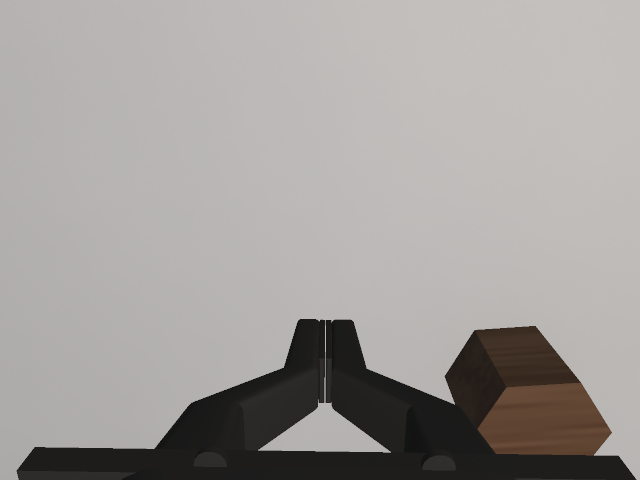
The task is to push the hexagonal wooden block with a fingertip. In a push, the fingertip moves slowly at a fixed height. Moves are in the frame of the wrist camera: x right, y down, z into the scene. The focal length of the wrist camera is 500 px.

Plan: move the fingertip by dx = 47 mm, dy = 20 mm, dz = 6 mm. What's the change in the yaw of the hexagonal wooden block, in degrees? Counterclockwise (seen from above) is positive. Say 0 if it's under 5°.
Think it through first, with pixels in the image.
The push goes from [325, 339] to [494, 405].
In the image, it goes mostly right.
The center of mass is at [519, 401]. Projected to the push's height, it's at [531, 422].
The push's line passes through the center of mass.
Pushing right, through the center of mass, slides it with almost no turn.
Answer: 0
